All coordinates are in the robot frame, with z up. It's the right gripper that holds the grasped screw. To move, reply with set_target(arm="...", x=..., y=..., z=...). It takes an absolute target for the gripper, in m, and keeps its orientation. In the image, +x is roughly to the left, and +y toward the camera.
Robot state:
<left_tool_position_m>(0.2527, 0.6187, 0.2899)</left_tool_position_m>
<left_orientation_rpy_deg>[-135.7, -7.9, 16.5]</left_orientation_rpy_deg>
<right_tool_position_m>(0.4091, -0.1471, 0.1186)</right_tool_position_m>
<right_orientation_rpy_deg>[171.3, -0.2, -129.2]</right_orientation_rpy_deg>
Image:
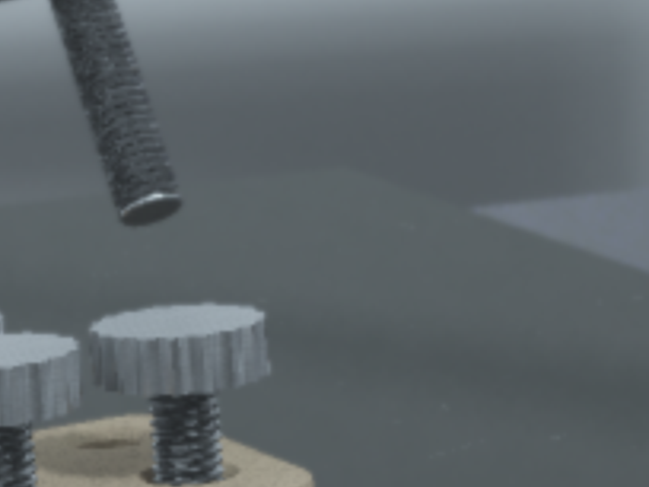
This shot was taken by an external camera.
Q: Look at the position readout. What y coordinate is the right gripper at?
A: -0.1471 m
